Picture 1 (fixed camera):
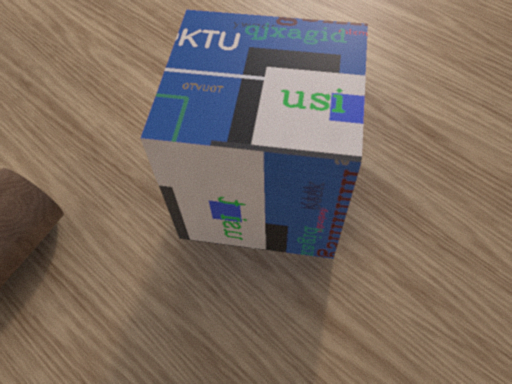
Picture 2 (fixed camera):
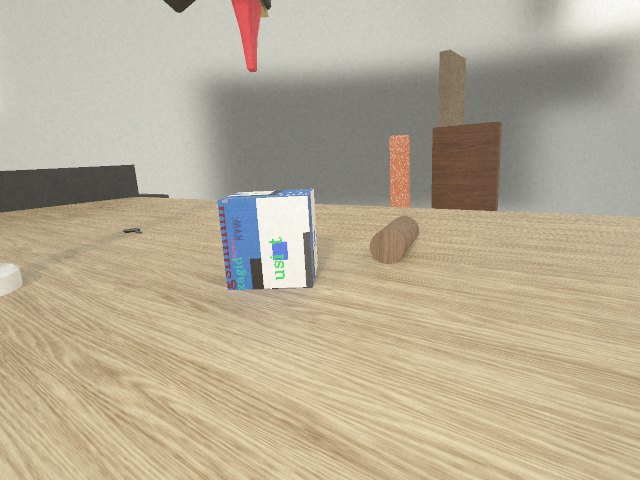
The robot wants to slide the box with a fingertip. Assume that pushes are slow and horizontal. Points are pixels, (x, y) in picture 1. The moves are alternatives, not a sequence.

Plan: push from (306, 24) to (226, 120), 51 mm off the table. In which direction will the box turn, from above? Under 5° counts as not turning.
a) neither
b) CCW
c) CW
b

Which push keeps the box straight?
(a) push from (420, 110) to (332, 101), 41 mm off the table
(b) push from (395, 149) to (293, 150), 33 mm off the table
(b)
